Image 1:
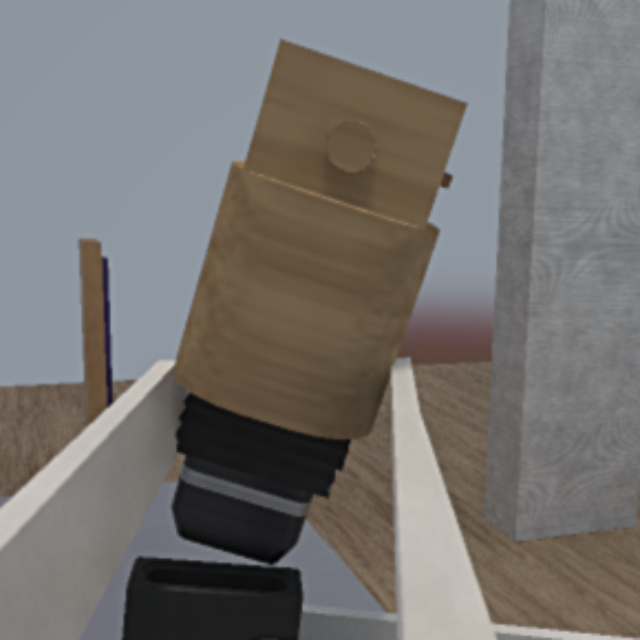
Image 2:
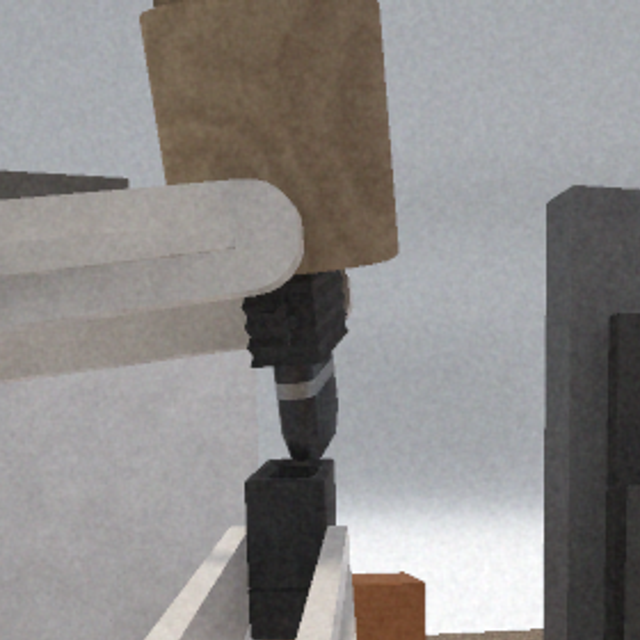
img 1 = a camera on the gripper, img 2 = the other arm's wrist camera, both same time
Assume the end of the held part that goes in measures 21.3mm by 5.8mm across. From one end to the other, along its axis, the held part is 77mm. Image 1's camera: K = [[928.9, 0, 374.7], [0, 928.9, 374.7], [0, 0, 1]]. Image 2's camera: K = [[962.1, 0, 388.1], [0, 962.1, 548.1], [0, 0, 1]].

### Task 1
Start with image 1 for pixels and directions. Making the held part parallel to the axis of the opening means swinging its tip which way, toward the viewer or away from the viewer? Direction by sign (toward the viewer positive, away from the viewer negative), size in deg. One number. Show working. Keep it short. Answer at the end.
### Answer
If it were straight, the held part would be seen about 68° from end-on
It's seen about 64° from end-on
Its tail end leans 68 - 64 = 4° toward the viewer, so its tip points away from the viewer
Answer: 4

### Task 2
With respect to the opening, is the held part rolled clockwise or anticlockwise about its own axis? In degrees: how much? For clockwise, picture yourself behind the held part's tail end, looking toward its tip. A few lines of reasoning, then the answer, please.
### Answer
Across its tip, its midline runs from x=177, y=530 to x=278, y=560
Matched to the opening, that would run from x=176, y=533 to x=278, y=558
So it's rolled about 7° clockwise
Answer: Clockwise, 7°

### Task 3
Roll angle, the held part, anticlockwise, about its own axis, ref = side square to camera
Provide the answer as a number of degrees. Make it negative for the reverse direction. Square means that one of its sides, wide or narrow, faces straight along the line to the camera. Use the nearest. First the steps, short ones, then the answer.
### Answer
Across its tip, its midline runs from x=177, y=530 to x=278, y=560
Square to the camera, that would run from x=177, y=531 to x=278, y=560
So it's rolled about 1° clockwise
Answer: -1

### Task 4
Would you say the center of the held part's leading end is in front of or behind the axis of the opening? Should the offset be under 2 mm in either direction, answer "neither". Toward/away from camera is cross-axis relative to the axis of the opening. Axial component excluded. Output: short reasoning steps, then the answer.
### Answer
Image 1: tip at x=228, y=545, opening at x=217, y=575
Image 2: tip at x=314, y=444, opening at x=293, y=468
Let g be the gap along the axis, d the offset away from image 1's camera, and s the offset to the right in image 1
s ≈ 1.1 mm
In image 1 it looks 4.8 mm out along the axis: 0.92 g + 0.4 d = 4.8
In image 2 it looks 3.4 mm across the axis (right is positive): 0.99 d - 0.11 s = 3.4
Solving: g = 3.7 mm, d = 3.6 mm
Answer: Behind

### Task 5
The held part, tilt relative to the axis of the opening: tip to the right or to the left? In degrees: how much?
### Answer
Left, 10°

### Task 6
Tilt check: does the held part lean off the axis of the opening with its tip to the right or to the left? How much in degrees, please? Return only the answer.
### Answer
Left, 10°
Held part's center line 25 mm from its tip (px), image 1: x=272, y=405
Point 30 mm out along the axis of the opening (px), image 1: x=237, y=393
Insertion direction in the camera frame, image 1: [-0.13, 0.97, 0.18]
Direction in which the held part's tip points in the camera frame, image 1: [-0.31, 0.92, 0.23]
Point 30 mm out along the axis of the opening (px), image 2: x=287, y=268
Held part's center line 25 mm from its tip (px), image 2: x=294, y=277
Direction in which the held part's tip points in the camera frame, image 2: [0.09, 0.92, 0.37]
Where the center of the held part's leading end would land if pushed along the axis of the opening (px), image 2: x=315, y=468
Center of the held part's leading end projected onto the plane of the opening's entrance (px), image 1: x=225, y=567
